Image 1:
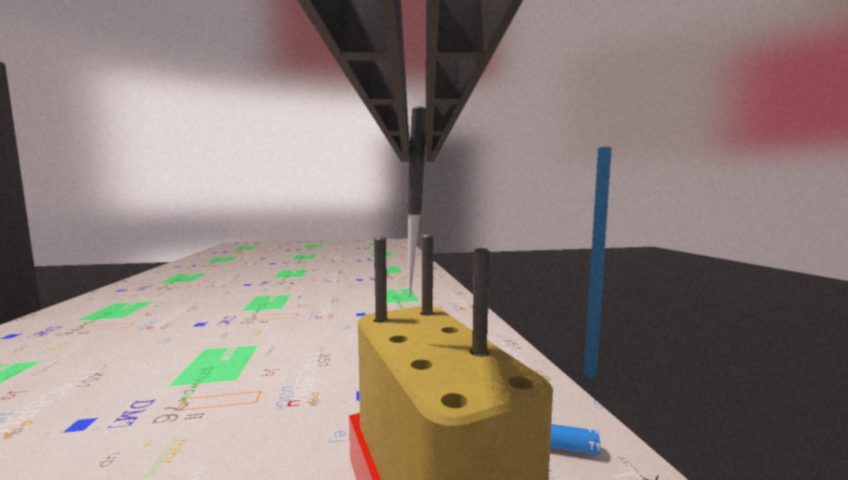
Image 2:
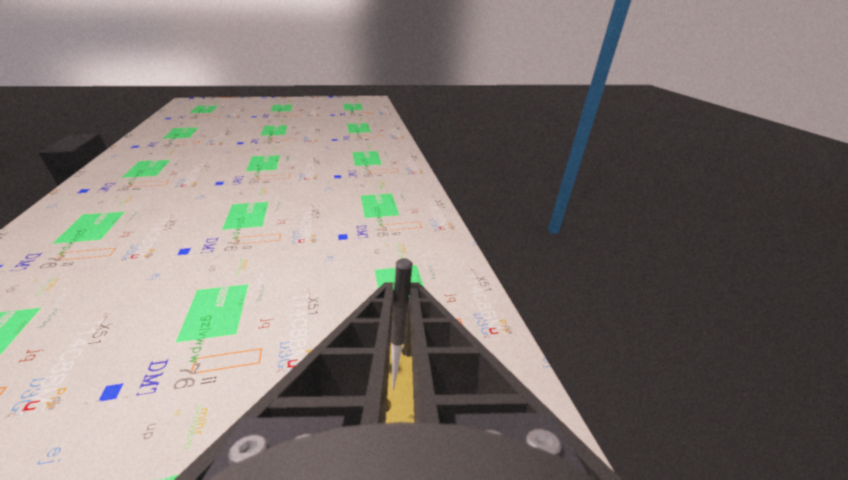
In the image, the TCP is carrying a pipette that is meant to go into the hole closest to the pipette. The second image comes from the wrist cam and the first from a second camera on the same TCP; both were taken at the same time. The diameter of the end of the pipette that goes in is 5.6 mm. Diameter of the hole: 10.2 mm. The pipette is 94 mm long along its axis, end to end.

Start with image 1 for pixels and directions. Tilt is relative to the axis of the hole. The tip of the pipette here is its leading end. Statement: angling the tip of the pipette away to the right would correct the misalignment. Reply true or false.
true
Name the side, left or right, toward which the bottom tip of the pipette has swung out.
left
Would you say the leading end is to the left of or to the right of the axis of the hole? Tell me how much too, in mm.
6 mm right
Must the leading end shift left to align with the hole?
Yes
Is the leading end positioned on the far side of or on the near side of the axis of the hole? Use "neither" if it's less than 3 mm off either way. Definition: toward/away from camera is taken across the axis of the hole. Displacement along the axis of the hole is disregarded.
Near side
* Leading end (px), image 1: (409,297)
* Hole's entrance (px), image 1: (398,339)
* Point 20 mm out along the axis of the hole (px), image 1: (398,303)
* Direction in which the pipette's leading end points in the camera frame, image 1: [-0.05, 0.99, 0.13]
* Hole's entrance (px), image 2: (383,405)
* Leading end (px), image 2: (393,389)
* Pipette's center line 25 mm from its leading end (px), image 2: (395,362)
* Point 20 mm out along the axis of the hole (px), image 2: (382,386)
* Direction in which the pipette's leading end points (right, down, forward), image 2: [-0.10, 0.82, 0.57]
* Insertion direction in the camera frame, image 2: [-0.04, 0.82, 0.57]
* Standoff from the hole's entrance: 25 mm
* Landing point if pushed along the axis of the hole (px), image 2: (393,412)
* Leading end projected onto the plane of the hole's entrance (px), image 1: (410,342)
